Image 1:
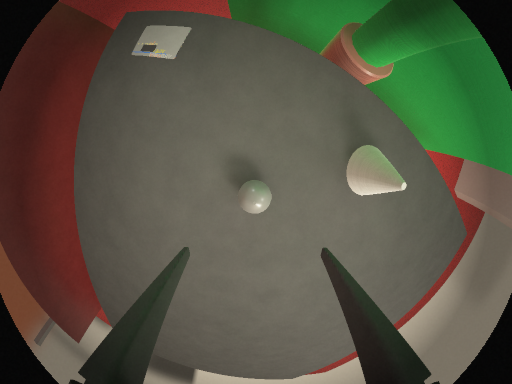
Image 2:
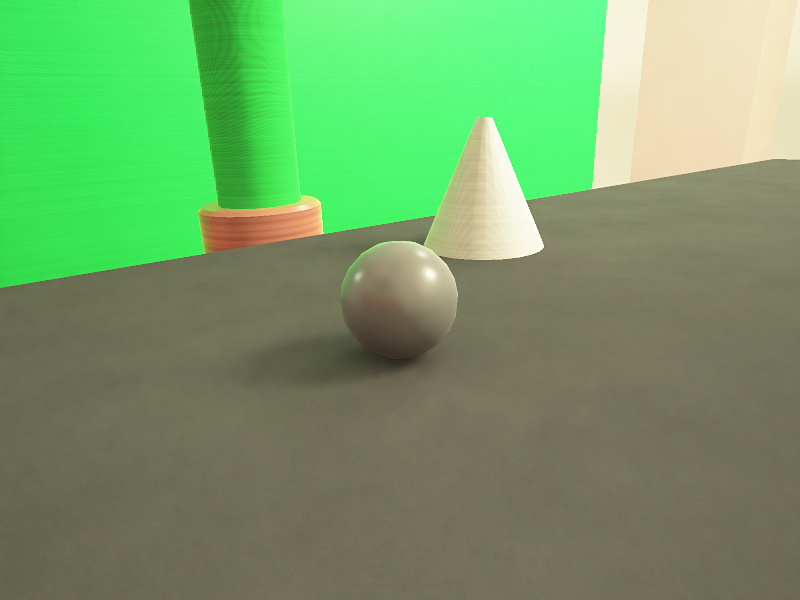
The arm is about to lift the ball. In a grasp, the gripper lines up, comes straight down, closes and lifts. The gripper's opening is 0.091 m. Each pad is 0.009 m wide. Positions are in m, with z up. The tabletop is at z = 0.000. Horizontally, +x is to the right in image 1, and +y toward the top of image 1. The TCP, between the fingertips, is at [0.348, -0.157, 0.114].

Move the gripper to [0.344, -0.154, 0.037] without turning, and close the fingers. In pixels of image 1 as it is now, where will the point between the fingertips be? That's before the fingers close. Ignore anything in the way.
[252, 204]

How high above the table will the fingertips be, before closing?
0.037 m

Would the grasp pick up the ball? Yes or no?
No

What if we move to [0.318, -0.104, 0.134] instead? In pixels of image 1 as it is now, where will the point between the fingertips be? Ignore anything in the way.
[187, 183]

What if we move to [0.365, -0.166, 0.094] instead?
[277, 246]
